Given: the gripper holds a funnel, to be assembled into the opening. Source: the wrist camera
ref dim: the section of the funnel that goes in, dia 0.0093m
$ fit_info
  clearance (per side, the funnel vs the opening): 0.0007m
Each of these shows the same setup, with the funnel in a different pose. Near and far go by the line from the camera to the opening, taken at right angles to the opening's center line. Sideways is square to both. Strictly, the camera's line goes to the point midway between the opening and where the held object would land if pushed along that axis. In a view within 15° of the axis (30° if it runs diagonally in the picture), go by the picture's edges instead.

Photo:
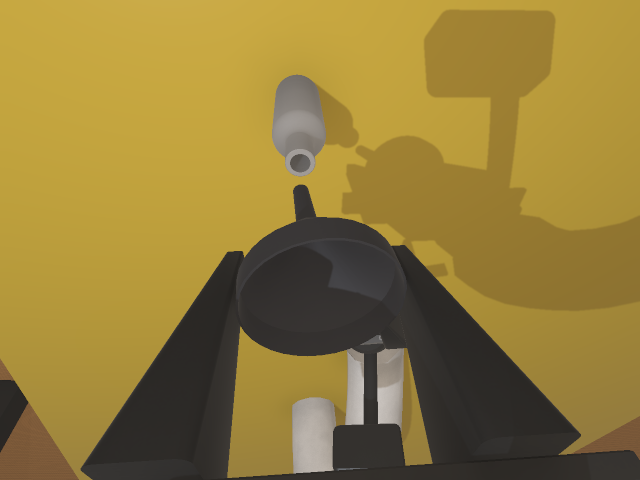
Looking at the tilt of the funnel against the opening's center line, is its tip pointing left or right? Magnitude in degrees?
Left, 5 degrees

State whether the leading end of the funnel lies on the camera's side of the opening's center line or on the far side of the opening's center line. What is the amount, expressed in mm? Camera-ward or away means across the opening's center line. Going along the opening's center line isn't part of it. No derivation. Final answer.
Far side, 2 mm

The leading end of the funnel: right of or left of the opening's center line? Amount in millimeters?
0 mm

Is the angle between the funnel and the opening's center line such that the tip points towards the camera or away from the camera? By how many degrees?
Away, 2 degrees
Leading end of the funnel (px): (300, 191)
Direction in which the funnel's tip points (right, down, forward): [-0.14, -0.62, 0.77]
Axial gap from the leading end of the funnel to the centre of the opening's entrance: 24 mm

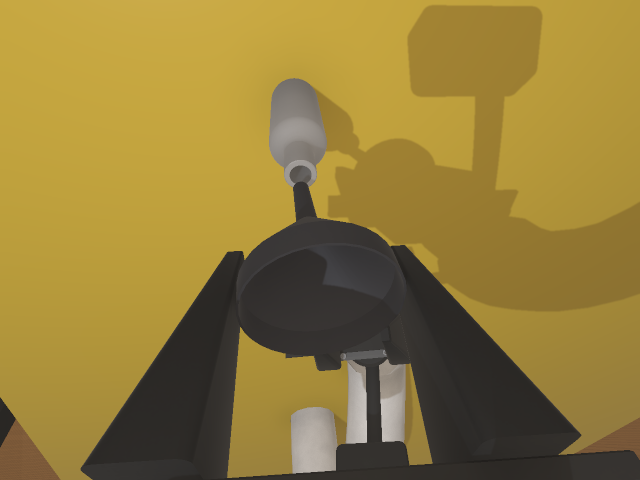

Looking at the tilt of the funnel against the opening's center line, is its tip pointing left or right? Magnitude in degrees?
Left, 3 degrees

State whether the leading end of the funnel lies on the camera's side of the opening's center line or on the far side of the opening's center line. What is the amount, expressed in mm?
Far side, 2 mm

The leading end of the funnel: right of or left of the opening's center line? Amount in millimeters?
0 mm
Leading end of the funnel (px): (300, 188)
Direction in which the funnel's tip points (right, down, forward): [-0.14, -0.65, 0.75]
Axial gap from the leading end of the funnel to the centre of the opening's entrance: 8 mm

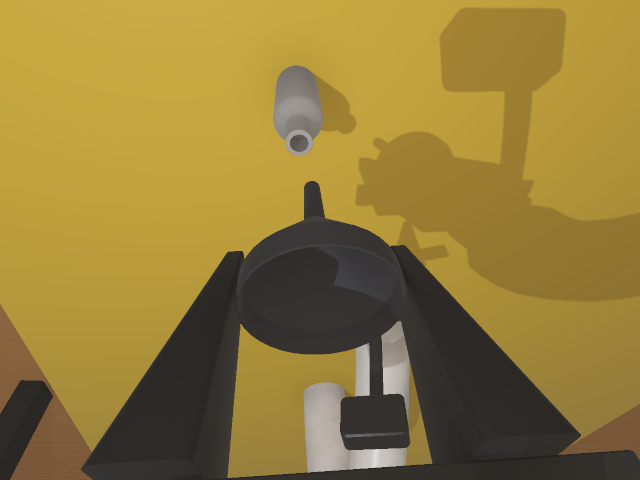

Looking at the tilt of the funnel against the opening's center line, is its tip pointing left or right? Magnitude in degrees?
0 degrees

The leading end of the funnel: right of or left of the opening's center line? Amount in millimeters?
Right, 5 mm

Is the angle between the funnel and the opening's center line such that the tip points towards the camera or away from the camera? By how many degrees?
0 degrees
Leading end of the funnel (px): (311, 187)
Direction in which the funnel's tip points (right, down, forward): [-0.06, -0.65, 0.76]
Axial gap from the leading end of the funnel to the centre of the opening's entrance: 48 mm

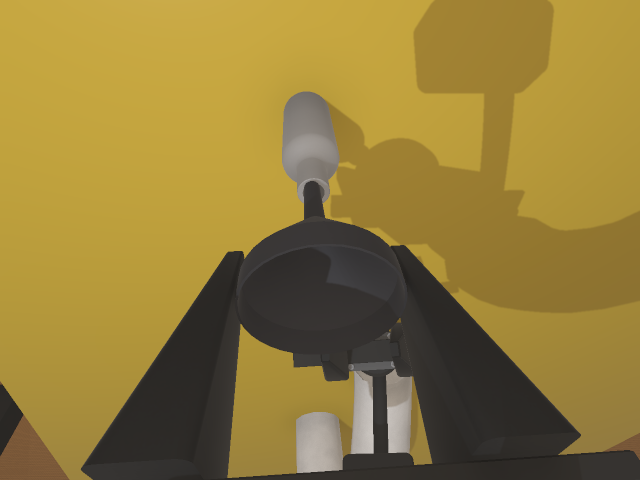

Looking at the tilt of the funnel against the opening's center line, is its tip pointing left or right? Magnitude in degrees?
0 degrees

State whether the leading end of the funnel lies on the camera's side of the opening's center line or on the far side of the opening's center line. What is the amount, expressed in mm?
Camera's side, 5 mm

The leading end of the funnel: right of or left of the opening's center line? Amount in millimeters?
Left, 1 mm

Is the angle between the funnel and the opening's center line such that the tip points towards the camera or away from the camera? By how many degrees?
0 degrees
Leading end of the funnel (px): (311, 187)
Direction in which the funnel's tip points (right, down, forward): [-0.06, -0.65, 0.76]
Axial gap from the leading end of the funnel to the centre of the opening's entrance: 3 mm

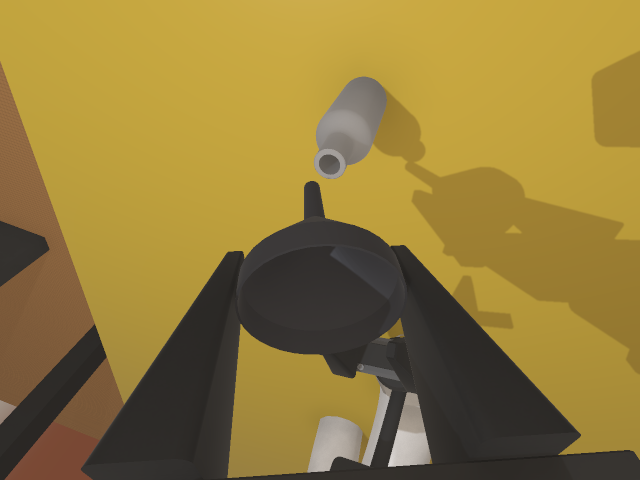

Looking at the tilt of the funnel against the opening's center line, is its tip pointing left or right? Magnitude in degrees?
Left, 18 degrees

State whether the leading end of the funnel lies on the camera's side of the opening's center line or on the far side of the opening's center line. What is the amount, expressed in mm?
Far side, 8 mm

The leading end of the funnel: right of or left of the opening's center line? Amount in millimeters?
Left, 2 mm
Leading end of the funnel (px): (311, 187)
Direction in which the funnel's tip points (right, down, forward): [-0.06, -0.65, 0.76]
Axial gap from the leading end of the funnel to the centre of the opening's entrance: 12 mm

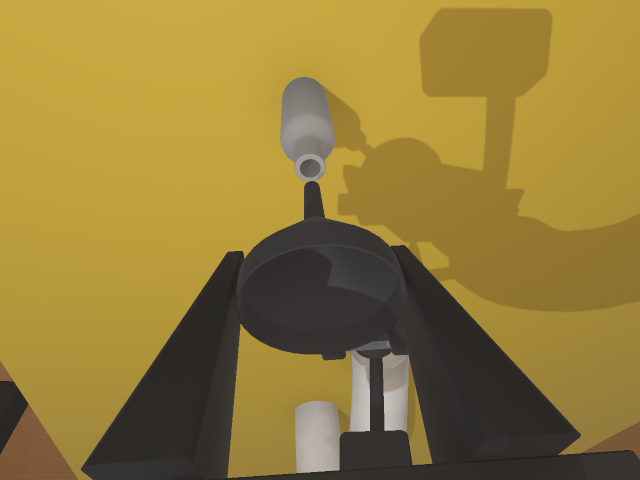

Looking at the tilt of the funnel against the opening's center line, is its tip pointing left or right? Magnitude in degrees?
0 degrees

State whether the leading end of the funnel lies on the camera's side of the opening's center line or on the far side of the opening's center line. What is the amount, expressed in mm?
0 mm

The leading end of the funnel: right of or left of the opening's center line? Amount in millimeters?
0 mm

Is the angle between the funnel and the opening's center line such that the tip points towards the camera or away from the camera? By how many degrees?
0 degrees
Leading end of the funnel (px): (311, 187)
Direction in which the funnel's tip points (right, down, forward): [-0.06, -0.65, 0.76]
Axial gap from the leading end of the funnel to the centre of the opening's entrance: 18 mm

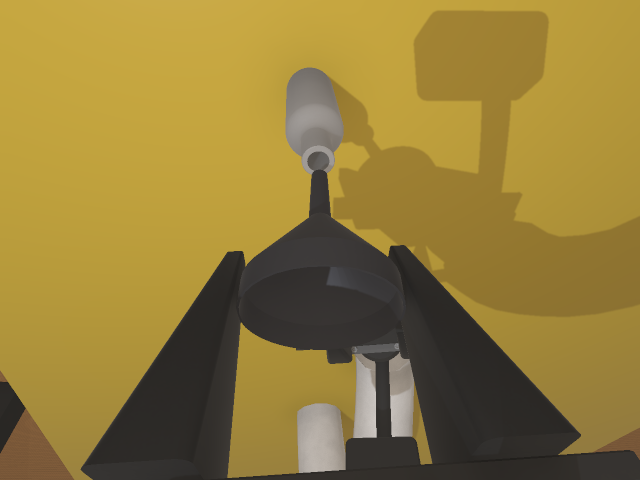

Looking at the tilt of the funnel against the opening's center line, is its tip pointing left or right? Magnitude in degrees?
Right, 4 degrees

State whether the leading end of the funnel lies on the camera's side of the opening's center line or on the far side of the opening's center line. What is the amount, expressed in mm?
Far side, 2 mm

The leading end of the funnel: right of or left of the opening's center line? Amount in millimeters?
0 mm

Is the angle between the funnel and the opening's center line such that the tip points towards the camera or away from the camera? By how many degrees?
Towards, 8 degrees
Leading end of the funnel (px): (319, 176)
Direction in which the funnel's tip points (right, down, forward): [-0.01, -0.76, 0.65]
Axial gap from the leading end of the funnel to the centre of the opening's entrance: 11 mm

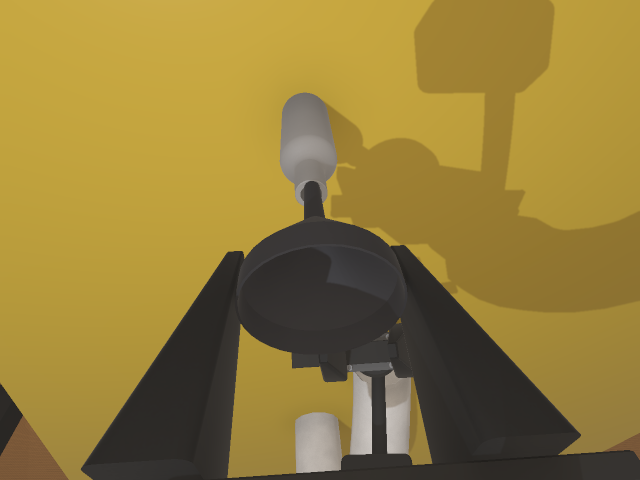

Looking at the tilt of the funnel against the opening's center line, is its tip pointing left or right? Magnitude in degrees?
0 degrees

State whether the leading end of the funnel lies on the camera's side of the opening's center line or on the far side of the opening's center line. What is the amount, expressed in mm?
Camera's side, 5 mm

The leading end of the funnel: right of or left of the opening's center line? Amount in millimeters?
Right, 1 mm

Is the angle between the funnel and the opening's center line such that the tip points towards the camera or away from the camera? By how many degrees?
0 degrees
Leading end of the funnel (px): (311, 187)
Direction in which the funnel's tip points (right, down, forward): [-0.06, -0.65, 0.76]
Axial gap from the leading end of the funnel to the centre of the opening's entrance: 2 mm
